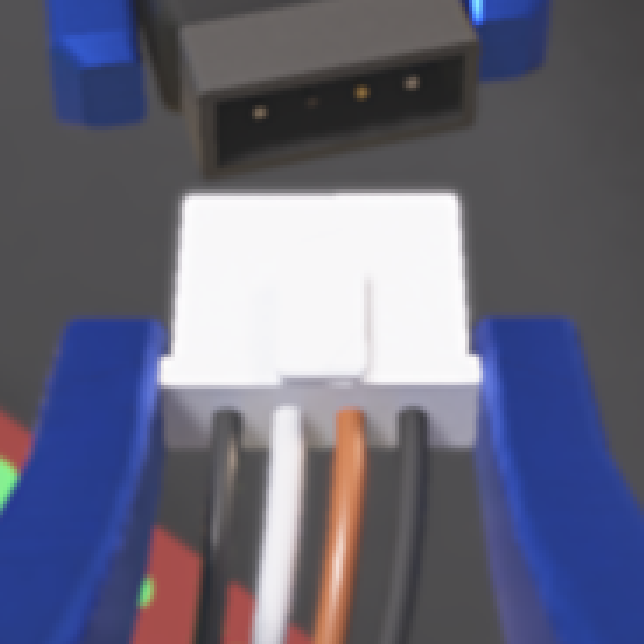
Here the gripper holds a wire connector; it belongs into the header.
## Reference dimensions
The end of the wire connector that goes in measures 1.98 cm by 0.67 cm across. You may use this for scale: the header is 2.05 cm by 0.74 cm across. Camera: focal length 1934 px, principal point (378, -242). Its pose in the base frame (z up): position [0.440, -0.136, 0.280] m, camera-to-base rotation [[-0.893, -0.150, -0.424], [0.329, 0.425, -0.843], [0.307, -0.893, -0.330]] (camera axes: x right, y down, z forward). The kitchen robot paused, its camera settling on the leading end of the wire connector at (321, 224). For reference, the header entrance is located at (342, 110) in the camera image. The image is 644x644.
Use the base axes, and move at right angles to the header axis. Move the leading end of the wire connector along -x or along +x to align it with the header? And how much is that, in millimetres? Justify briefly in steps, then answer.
Move right ≈ 4.5 mm, along [-0.82, 0.08, 0.56]
Move farther from the camera ≈ 0.5 mm, along [-0.57, -0.12, -0.82]
x: 4.5 × -0.82 + 0.5 × -0.57 = -4.0 mm
Final answer: 4.0 mm -x

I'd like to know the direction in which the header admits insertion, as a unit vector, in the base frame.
[0.00, -0.99, 0.15]

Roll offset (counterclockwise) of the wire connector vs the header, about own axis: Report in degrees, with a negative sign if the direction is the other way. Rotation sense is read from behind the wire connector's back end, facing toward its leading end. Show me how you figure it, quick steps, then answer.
Across its leading end, its midline runs from (188, 224) to (453, 223)
Matched to the header, that would run from (188, 224) to (453, 223)
So it's rolled about 0°
Final answer: 0

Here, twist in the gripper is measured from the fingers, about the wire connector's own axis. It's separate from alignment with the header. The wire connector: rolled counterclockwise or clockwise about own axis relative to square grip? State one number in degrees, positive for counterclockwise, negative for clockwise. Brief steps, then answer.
Across its leading end, its midline runs from (188, 224) to (453, 223)
Square in the fingers, that would run from (188, 224) to (453, 223)
So it's rolled about 0°
Final answer: 0

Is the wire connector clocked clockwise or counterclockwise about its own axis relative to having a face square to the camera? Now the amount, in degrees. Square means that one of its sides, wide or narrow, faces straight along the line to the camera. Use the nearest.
0°

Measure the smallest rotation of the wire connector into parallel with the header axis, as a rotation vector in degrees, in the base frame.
[6, 2, 14]

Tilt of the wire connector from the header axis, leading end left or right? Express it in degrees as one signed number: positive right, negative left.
15

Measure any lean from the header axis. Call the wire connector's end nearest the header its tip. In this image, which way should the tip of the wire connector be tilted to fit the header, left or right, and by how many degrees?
Left, 15 degrees

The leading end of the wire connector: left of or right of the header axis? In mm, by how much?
4.5 mm left

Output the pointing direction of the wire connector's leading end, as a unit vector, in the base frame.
[-0.24, -0.94, 0.25]
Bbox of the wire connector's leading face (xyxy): [187, 193, 455, 254]
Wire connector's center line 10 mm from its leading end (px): (320, 334)
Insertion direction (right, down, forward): [-0.28, -0.55, 0.79]
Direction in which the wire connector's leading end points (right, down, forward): [-0.02, -0.59, 0.81]
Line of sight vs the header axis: 47°

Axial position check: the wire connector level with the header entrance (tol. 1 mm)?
No
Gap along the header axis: 10.4 mm
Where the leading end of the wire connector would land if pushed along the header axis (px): (287, 126)
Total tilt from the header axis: 15°
